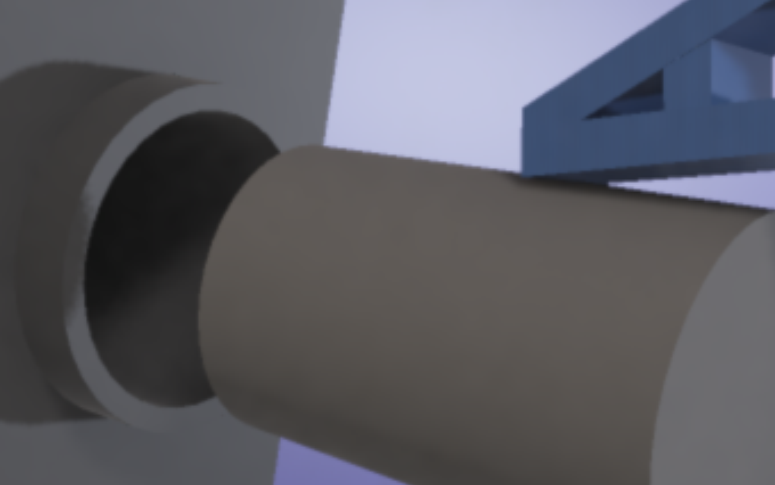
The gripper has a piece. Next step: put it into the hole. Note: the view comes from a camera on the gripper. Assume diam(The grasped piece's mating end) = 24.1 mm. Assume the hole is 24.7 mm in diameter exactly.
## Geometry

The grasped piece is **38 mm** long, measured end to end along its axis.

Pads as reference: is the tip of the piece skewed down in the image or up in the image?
up

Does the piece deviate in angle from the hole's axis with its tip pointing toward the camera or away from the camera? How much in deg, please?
toward, 3.5 degrees

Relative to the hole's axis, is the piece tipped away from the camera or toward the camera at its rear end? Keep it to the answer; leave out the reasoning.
away

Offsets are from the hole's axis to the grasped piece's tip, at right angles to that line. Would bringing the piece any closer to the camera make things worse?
Yes

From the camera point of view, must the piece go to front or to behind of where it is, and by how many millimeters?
To behind, 1.5 mm

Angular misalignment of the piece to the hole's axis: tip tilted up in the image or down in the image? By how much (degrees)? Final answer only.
down, 0.7 degrees

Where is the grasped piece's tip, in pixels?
(295,288)

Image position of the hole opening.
(198,261)

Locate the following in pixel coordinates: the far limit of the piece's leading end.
(374,310)

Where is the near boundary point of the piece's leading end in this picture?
(205,264)

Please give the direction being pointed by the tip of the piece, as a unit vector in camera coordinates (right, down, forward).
[-0.78, -0.23, 0.58]

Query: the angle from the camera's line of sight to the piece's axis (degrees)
52.9 degrees

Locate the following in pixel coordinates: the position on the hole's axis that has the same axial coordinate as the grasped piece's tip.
(307,290)

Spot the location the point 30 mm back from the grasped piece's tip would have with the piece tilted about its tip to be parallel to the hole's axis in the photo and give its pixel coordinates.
(622,376)

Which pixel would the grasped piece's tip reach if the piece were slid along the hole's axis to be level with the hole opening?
(185,259)
